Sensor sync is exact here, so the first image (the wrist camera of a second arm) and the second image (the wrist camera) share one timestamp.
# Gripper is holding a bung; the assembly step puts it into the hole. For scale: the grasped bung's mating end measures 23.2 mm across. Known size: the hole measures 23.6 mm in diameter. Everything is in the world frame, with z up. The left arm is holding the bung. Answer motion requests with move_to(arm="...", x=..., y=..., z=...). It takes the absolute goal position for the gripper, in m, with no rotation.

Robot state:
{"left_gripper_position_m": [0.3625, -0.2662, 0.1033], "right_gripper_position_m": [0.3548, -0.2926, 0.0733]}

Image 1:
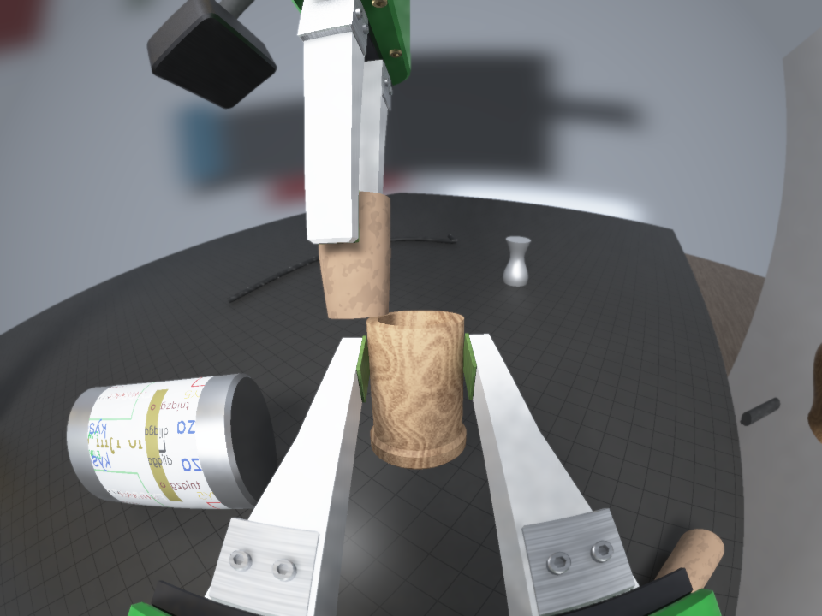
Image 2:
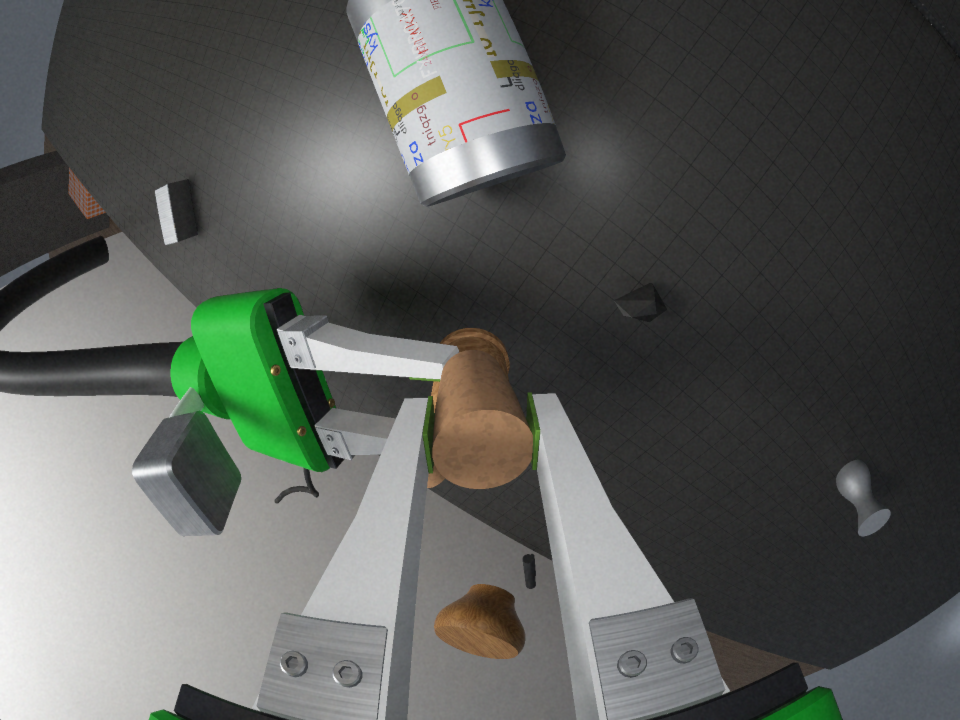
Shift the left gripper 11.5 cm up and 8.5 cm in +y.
move_to(arm="left", x=0.3625, y=-0.1812, z=0.2183)
